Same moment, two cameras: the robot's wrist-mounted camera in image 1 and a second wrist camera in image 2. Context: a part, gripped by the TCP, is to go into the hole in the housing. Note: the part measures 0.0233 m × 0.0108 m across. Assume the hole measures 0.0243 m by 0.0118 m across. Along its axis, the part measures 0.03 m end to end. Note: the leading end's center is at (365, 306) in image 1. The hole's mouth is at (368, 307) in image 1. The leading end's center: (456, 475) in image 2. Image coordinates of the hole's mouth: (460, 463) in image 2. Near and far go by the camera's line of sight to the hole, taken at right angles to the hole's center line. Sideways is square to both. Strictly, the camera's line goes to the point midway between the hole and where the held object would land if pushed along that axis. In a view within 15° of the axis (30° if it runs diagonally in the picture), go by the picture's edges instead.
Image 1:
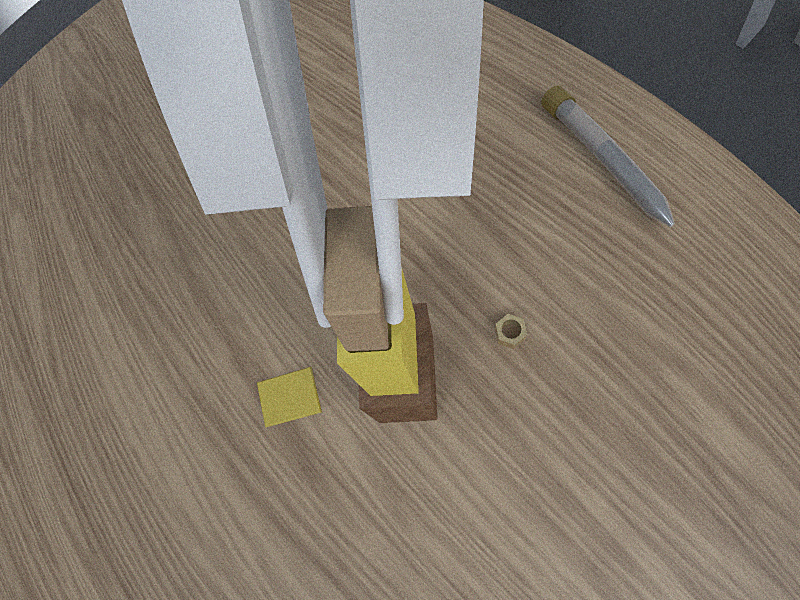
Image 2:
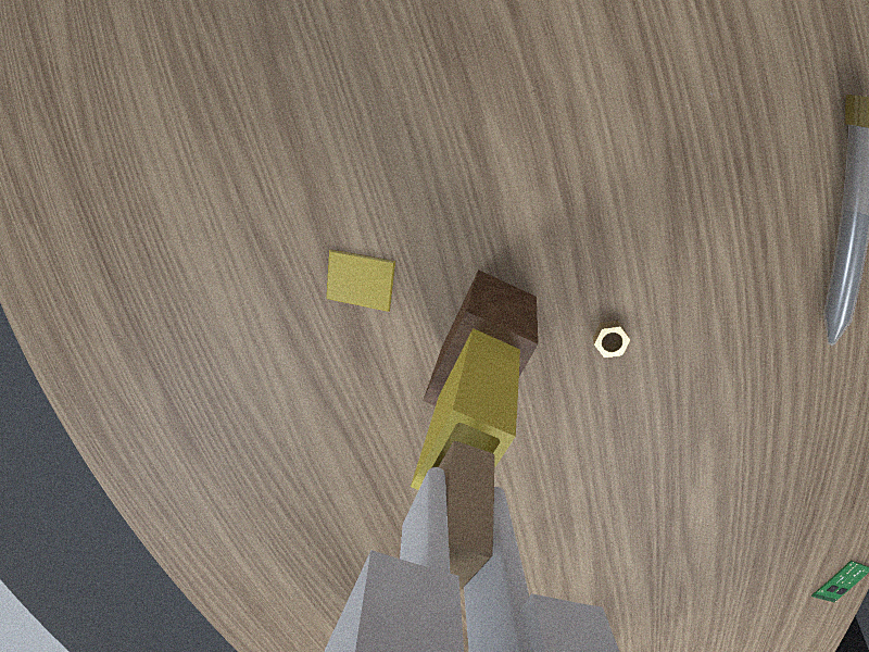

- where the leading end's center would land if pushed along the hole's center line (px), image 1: (368, 311)
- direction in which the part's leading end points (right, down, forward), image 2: [0.11, -0.50, 0.86]
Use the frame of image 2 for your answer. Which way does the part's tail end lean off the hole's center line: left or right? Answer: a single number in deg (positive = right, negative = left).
4.7
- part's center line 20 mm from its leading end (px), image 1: (356, 276)
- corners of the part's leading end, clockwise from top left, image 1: (347, 267), (383, 265), (386, 347), (347, 349)
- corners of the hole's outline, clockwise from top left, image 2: (457, 421), (501, 439), (461, 500), (421, 484)
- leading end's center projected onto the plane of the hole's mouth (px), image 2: (458, 466)
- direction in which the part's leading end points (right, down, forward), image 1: [0.04, 0.33, 0.94]
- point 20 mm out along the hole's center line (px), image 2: (448, 519)
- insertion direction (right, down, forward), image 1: [0.14, 0.37, 0.92]
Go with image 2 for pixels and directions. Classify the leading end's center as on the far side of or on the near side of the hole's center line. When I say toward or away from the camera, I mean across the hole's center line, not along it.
far side
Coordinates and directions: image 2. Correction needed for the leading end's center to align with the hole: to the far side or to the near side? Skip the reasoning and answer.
near side
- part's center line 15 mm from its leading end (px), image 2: (451, 522)
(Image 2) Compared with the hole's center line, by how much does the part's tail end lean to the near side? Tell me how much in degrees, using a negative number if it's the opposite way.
-4.3
